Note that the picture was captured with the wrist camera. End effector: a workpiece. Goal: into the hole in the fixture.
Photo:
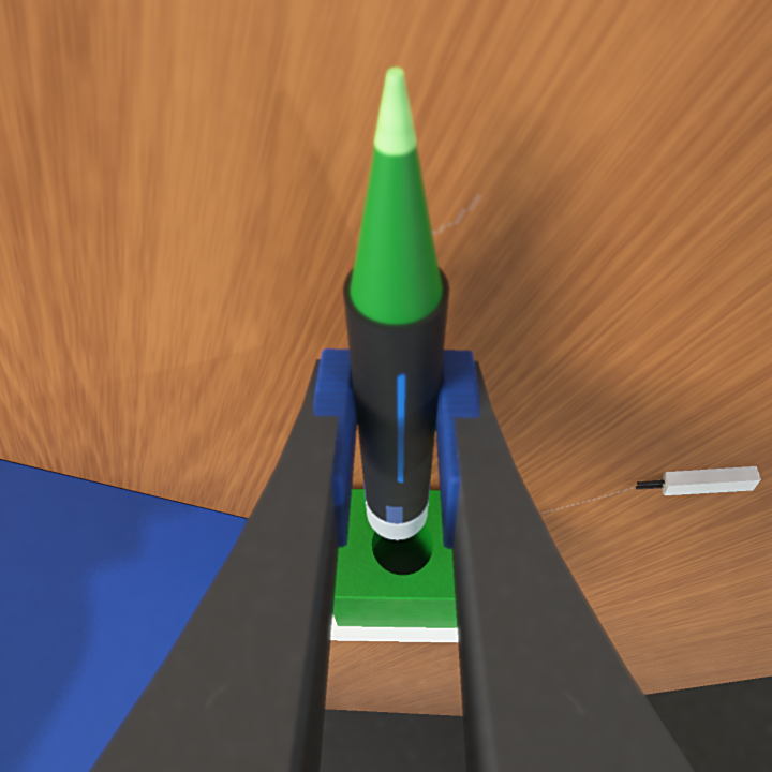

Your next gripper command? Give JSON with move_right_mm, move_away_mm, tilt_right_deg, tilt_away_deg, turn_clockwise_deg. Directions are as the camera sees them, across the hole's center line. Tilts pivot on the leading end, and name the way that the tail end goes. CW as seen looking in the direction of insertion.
{"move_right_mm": 1.4, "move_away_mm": -1.5, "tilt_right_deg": 0, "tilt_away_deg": -2, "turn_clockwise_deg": 0}
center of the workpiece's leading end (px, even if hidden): [397, 512]
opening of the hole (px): [402, 544]
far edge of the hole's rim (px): [403, 514]
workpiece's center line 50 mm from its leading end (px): [396, 381]
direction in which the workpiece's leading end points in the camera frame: [0.02, 0.56, 0.83]

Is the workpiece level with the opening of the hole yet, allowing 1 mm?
no
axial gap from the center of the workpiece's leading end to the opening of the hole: 17.1 mm
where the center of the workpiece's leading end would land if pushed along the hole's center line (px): [396, 537]
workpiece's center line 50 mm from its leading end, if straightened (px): [399, 390]
